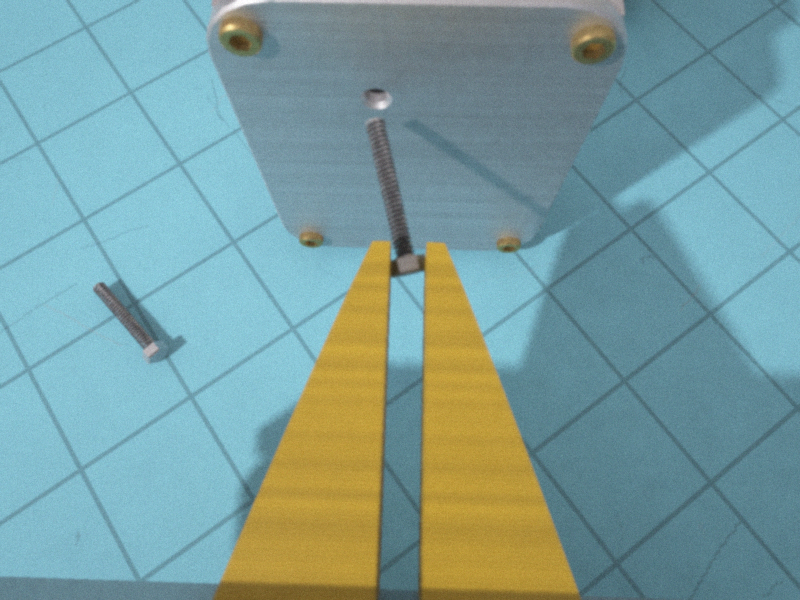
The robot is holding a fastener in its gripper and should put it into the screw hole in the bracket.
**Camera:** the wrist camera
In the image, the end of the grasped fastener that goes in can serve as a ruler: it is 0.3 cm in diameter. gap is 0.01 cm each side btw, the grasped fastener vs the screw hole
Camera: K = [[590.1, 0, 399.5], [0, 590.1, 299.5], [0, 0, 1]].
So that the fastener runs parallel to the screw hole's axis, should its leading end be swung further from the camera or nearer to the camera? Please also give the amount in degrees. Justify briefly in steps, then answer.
If it were straight, the fastener would be seen about 55° from end-on
It's seen about 71° from end-on
Its back end leans 71 - 55 = 16° further from the camera, so its leading end points nearer to the camera
Answer: Further, 16 degrees
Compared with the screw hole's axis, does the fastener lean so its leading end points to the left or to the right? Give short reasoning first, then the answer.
Leading end at (374, 121)
20 mm back along its center line: (405, 257)
If it were straight, that would be at (368, 250)
The difference has a component of 39.0 px to the right
At about 7.31 px/mm, that's 39.0 / 7.31 = 5.3 mm
Its back end leans asin(5.3 / 20) = 15° that way, so its leading end points to the left
Answer: Left
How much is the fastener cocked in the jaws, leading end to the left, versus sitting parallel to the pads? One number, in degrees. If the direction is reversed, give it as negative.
14
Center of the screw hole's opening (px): (376, 99)
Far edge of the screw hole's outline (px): (375, 106)
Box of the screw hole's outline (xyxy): [364, 91, 387, 106]
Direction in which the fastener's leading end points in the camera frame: [-0.22, -0.98, 0.03]
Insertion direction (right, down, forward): [0.03, -0.95, 0.32]
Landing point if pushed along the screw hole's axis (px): (375, 99)
